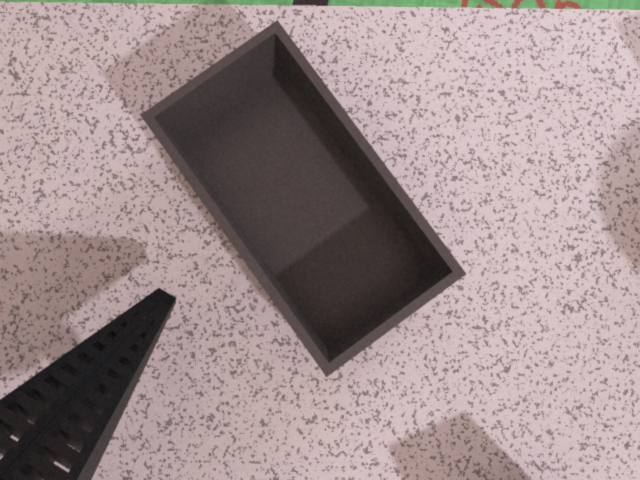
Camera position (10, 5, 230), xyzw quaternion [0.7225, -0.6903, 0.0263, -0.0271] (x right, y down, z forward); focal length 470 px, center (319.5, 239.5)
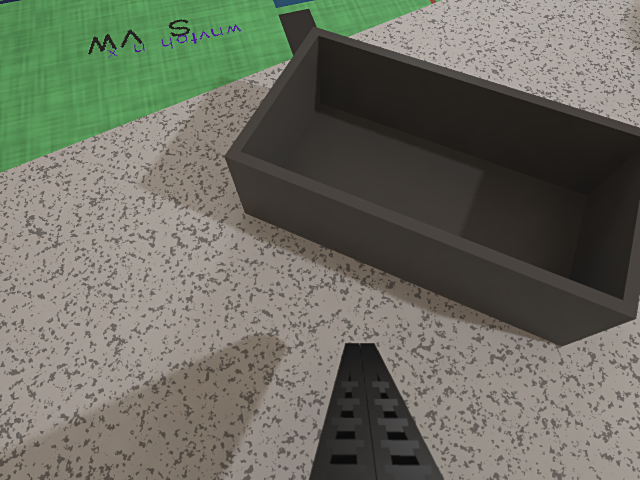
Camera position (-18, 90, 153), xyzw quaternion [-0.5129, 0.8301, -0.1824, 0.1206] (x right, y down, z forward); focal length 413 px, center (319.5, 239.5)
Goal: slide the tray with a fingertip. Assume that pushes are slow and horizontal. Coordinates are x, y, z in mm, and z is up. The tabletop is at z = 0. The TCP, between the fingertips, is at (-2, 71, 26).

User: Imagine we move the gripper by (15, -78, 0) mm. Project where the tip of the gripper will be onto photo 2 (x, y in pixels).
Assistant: (535, 209)

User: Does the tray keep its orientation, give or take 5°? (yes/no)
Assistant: no

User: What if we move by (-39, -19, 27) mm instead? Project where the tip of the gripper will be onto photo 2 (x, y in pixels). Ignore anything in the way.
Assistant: (534, 452)

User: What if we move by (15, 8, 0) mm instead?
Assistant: (312, 315)
